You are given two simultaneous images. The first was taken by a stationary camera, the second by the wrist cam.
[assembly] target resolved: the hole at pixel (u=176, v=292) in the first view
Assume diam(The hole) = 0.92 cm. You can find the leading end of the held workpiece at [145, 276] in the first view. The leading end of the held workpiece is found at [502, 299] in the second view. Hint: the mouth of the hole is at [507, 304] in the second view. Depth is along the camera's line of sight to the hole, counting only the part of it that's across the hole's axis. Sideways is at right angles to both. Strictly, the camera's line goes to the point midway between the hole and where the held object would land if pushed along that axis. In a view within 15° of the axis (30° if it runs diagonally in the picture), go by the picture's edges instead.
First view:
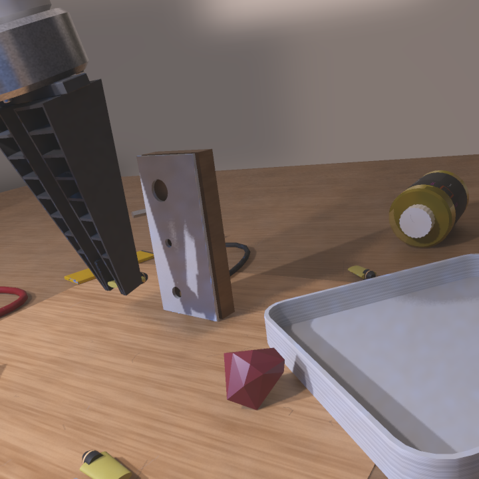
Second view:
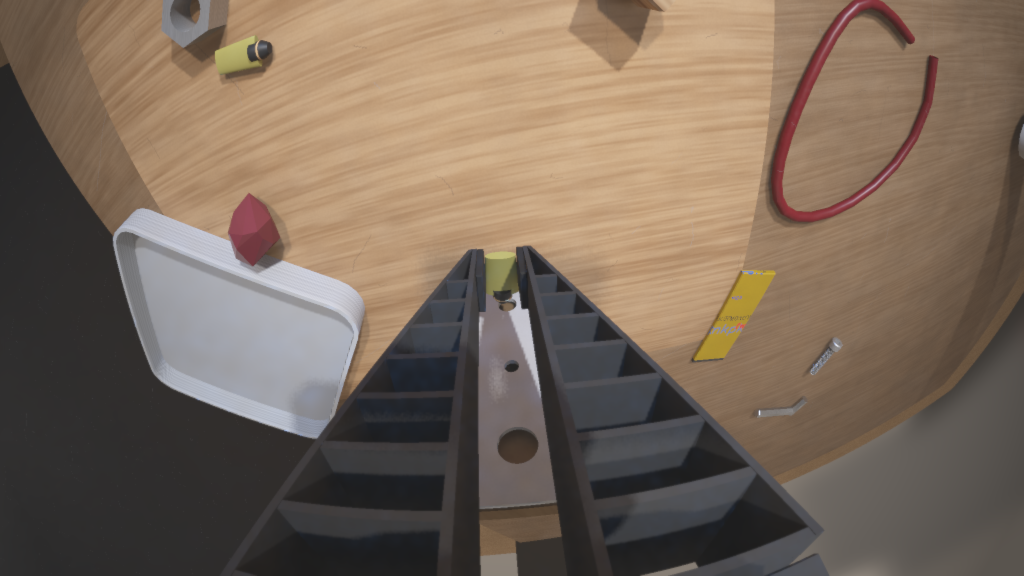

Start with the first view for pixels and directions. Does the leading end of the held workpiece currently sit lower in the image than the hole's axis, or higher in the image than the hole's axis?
higher

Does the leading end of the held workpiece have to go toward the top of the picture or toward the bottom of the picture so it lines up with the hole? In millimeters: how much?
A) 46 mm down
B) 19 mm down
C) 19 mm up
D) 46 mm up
B

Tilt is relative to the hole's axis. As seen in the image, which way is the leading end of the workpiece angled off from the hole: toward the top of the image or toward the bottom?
bottom

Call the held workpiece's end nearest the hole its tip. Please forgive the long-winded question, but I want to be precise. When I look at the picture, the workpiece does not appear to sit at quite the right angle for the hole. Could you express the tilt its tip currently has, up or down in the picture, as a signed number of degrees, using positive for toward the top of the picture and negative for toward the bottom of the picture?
-9°

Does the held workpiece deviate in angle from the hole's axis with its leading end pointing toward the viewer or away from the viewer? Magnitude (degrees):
0 deg

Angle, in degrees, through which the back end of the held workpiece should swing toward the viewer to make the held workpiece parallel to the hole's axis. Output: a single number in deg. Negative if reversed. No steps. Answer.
0

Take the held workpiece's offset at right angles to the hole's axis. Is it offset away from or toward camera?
Toward

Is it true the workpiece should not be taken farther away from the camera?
No
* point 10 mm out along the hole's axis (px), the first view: [166, 297]
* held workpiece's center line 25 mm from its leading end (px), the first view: [114, 284]
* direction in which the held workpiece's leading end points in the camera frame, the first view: [0.67, -0.14, 0.73]
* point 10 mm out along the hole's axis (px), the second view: [505, 289]
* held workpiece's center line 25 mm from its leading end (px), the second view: [500, 257]
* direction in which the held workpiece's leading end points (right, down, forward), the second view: [0.01, 0.64, 0.77]
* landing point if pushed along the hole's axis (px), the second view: [509, 337]
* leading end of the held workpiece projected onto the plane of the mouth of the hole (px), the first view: [172, 264]

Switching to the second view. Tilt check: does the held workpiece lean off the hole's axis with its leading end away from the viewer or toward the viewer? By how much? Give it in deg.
away, 8 deg

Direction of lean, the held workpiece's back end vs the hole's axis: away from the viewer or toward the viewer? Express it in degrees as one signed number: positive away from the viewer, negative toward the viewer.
-8
